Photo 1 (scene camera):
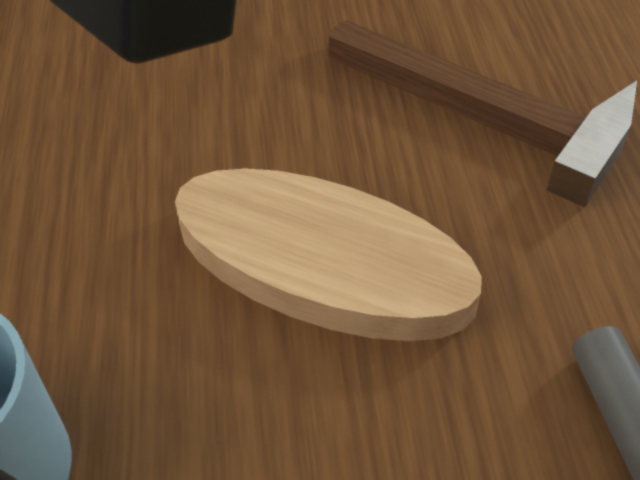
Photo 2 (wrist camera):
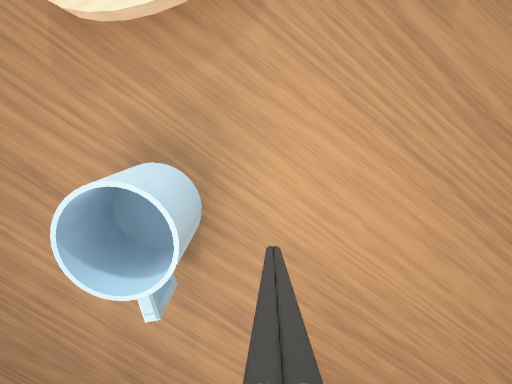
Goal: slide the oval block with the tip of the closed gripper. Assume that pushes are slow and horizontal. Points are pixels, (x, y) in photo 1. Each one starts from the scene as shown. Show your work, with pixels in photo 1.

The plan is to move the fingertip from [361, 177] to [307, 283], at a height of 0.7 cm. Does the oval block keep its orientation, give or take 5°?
Center of mass: [322, 250]
The line of the push goes through the center of mass.
That leaves almost no lever to turn it.
Answer: Yes

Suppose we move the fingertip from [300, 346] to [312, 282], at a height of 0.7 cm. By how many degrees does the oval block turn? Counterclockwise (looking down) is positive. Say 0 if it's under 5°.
Center of mass: [322, 250]
Looking along the push, its line passes 0.3 cm left of the center of mass.
That leaves almost no lever to turn it.
Answer: 0

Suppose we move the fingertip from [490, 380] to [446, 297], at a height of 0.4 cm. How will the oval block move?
Center of mass: [322, 250]
Looking along the push, its line passes 5.6 cm right of the center of mass.
Pushing on the right turns it counterclockwise.
Answer: It slides, and turns counterclockwise by about 10° (seen from above).

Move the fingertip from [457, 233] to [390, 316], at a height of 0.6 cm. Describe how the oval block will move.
Center of mass: [322, 250]
Looking along the push, its line passes 5.5 cm left of the center of mass.
Pushing on the left turns it clockwise.
Answer: It slides, and turns clockwise by about 35° (seen from above).

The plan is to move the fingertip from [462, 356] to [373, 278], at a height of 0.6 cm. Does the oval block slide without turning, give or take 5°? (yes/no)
Center of mass: [322, 250]
Looking along the push, its line passes 1.0 cm right of the center of mass.
Pushing on the right turns it counterclockwise.
Answer: no

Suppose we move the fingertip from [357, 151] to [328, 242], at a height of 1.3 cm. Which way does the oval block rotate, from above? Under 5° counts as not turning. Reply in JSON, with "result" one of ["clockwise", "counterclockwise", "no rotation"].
Center of mass: [322, 250]
Looking along the push, its line passes 0.2 cm left of the center of mass.
That leaves almost no lever to turn it.
Answer: {"result": "no rotation"}
